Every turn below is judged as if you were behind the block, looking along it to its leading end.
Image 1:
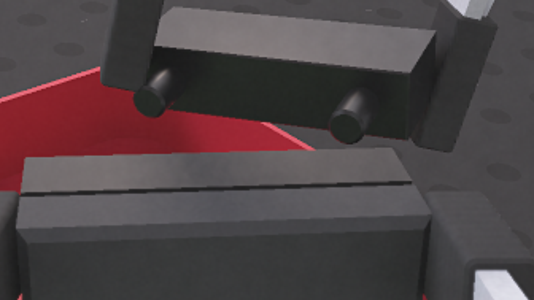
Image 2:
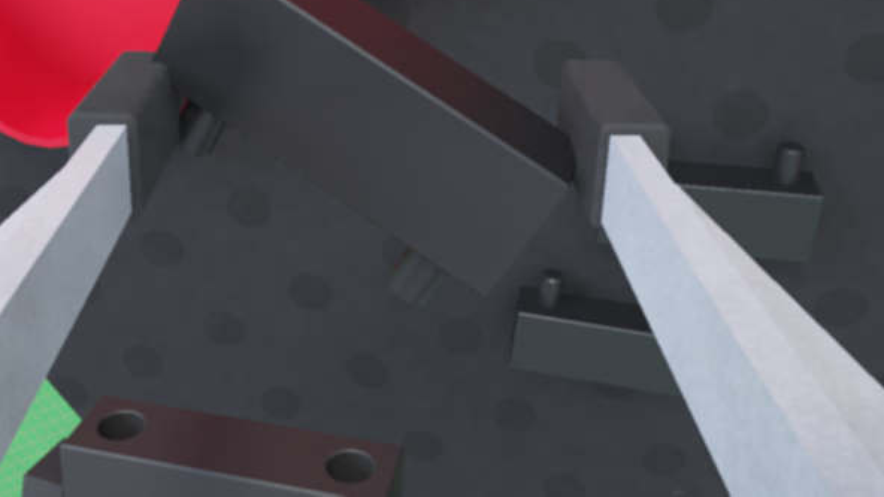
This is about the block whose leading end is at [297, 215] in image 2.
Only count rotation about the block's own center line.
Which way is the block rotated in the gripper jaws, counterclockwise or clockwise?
clockwise
